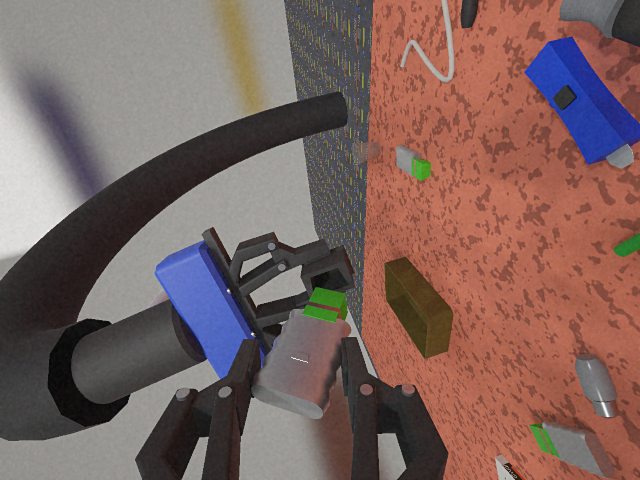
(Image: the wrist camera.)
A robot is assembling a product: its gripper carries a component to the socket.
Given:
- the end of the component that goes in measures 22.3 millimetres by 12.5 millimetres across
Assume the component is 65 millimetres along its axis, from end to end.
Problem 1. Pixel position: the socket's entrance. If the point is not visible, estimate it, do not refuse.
[327, 282]
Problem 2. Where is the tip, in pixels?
[330, 298]
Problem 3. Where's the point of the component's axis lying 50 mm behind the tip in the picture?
[299, 370]
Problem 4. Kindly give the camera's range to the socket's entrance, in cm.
19.0 cm
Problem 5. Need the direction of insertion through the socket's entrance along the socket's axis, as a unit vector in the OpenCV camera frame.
[0.02, -0.31, 0.95]
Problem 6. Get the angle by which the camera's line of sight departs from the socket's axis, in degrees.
26°
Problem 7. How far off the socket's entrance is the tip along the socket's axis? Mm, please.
14 mm
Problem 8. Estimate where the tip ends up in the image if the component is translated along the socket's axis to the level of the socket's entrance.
[329, 286]
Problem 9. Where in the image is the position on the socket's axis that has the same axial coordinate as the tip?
[327, 293]
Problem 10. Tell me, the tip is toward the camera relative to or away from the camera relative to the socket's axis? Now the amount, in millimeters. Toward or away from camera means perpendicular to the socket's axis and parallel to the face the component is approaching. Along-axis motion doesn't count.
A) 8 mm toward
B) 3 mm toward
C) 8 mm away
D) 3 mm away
D
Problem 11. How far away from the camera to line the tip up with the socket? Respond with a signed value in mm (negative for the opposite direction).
-3
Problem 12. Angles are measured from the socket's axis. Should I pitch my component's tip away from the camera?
Yes.
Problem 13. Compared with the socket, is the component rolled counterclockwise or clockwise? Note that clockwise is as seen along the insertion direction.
Clockwise
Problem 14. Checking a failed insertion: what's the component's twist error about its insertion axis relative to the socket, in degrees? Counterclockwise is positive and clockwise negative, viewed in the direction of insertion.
-25°
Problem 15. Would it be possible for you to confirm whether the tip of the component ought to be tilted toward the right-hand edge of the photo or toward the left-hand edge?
It ought to be tilted toward the left-hand edge.
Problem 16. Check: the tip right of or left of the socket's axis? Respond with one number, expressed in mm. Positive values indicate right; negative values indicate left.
1
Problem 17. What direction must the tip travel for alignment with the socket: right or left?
Left
